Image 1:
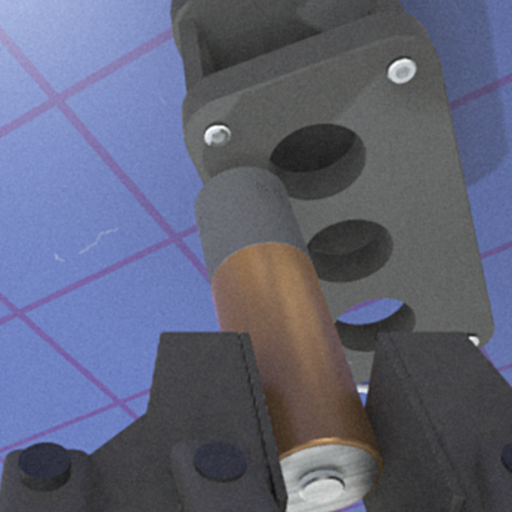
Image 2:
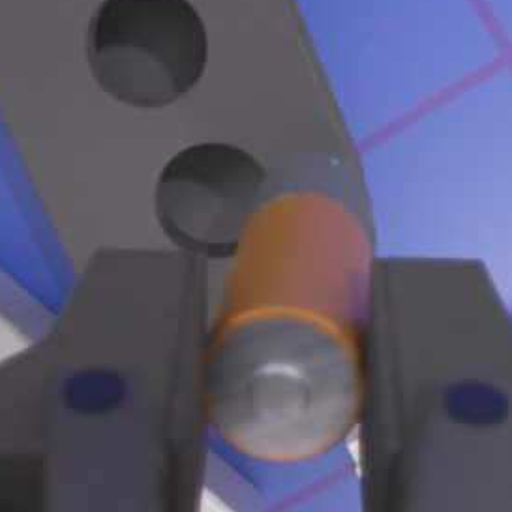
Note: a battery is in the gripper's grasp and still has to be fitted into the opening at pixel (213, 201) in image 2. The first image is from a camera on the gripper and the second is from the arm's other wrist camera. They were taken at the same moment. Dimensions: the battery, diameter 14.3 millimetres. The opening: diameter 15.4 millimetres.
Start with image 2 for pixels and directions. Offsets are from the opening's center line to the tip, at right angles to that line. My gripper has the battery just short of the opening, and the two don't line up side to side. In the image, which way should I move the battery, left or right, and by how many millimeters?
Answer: Left, 12.8 mm

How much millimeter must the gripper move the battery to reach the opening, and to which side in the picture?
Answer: 12.8 mm to the left

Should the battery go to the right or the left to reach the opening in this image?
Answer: The left

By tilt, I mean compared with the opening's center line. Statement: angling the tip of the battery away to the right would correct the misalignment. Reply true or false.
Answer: false

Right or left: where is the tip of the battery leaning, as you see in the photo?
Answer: right

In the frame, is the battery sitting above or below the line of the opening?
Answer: Above

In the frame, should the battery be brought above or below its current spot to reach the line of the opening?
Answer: Below

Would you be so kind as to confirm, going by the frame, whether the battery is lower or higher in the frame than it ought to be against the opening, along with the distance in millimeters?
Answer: Higher, 1.4 mm

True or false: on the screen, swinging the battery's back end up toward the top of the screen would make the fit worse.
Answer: False

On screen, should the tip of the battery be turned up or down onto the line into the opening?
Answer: down
